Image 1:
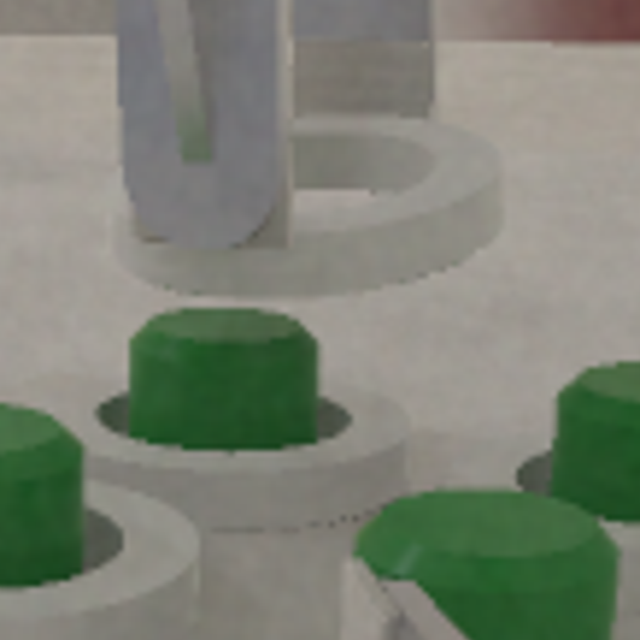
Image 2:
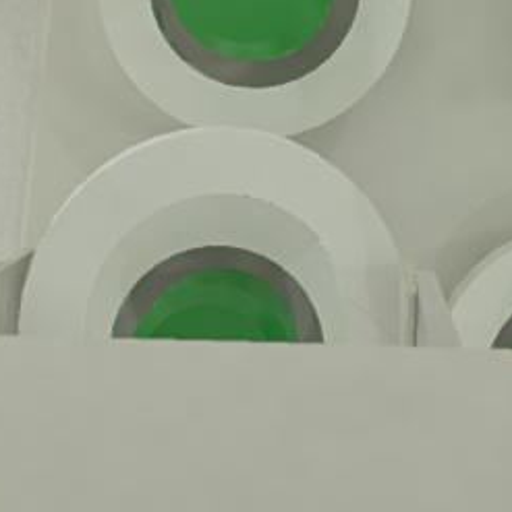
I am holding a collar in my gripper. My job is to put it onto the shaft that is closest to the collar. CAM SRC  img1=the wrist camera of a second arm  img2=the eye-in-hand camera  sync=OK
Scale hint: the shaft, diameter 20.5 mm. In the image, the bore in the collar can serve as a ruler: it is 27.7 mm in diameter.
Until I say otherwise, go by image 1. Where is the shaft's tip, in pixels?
(225, 323)
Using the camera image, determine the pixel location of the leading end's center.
(307, 230)
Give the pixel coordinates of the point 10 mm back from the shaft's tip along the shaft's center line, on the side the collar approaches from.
(228, 230)
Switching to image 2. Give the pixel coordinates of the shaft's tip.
(207, 373)
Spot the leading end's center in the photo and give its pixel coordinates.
(216, 309)
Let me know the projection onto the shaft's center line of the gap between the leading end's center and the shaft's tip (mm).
11.3 mm
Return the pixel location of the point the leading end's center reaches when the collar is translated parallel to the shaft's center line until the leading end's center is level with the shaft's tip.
(226, 291)
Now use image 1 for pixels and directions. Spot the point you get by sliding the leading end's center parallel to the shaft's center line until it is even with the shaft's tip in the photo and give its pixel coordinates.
(303, 337)
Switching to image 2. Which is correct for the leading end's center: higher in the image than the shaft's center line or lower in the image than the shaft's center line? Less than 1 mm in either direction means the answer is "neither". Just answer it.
higher
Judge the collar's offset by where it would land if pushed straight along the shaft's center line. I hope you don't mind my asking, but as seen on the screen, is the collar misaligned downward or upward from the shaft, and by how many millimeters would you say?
Upward, 9.7 mm
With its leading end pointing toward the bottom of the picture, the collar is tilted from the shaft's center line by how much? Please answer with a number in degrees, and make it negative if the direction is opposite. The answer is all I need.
-3
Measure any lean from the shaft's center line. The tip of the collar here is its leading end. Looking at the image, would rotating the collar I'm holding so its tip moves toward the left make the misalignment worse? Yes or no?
Yes
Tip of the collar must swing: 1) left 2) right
2
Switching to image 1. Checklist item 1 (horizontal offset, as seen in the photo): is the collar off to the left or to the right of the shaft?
Right
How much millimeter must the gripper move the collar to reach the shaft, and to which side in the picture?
8.3 mm to the left
